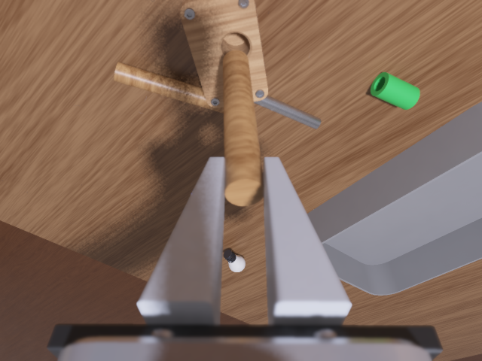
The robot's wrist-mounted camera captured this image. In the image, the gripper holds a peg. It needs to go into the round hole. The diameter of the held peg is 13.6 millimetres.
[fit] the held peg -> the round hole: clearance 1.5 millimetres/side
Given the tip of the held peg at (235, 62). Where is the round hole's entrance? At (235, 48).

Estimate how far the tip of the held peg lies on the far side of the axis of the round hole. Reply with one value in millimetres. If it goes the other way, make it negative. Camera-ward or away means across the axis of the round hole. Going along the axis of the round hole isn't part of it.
-1.3
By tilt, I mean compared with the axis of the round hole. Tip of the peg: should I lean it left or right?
Right.
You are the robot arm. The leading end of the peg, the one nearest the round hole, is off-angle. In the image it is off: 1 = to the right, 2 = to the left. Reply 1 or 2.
2
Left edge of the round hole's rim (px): (221, 48)
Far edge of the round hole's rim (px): (235, 61)
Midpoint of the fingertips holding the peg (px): (244, 167)
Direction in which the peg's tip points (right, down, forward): [-0.04, -0.71, 0.70]
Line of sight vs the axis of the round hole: 25°
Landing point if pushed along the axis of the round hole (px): (235, 45)
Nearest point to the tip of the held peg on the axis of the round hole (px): (235, 64)
